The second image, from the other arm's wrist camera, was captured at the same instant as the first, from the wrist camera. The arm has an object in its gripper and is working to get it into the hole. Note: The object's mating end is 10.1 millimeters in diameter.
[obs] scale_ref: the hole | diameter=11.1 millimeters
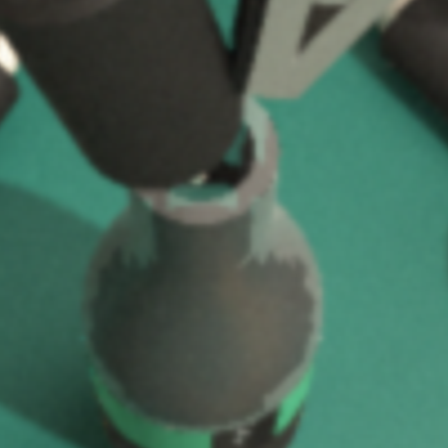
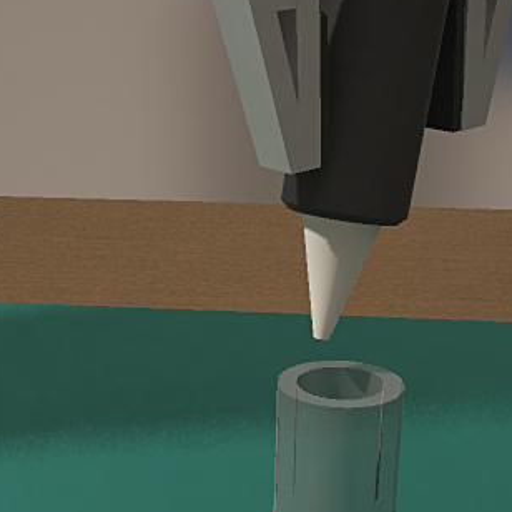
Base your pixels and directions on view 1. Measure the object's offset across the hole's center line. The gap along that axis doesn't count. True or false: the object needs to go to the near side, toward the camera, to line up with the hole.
False
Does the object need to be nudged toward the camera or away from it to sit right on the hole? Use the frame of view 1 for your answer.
Away from it
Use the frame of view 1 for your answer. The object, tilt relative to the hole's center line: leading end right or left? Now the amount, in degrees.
11° right
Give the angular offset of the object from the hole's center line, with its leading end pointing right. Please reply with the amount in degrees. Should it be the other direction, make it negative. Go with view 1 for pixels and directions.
11
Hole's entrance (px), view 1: (201, 150)
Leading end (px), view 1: (194, 174)
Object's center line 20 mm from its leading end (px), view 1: (149, 93)
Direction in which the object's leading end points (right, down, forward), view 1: [0.36, 0.43, 0.83]
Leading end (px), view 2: (321, 337)
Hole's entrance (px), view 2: (340, 382)
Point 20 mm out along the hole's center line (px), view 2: (348, 227)
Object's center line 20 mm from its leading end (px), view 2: (348, 181)
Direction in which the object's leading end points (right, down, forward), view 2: [-0.14, 0.96, 0.25]
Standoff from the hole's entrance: 4.6 mm
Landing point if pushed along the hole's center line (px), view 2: (320, 371)
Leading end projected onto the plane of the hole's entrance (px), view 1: (194, 191)
